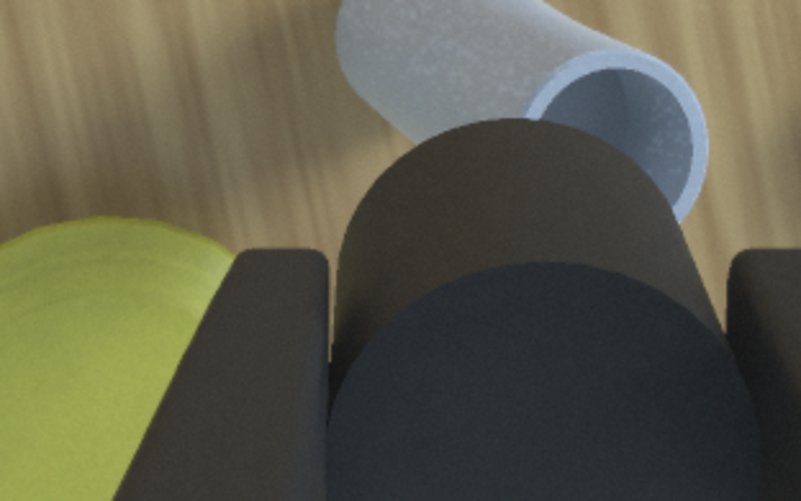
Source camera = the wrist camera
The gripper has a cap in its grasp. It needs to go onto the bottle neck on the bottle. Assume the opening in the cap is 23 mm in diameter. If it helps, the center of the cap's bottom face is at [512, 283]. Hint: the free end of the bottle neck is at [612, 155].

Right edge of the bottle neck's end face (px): [706, 148]
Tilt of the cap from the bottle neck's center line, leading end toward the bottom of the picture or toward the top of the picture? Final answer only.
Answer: Up
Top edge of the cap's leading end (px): [514, 116]
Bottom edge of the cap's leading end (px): [509, 444]
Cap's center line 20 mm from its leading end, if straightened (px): [613, 385]
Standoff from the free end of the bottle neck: 34.4 mm
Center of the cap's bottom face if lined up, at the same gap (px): [779, 259]
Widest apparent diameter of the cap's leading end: 352 px
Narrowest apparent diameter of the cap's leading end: 325 px
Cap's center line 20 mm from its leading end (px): [537, 436]
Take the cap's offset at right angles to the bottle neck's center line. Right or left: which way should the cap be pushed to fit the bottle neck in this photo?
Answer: It should be pushed to the right.
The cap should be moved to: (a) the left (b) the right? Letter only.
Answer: b
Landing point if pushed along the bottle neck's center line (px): [398, 170]
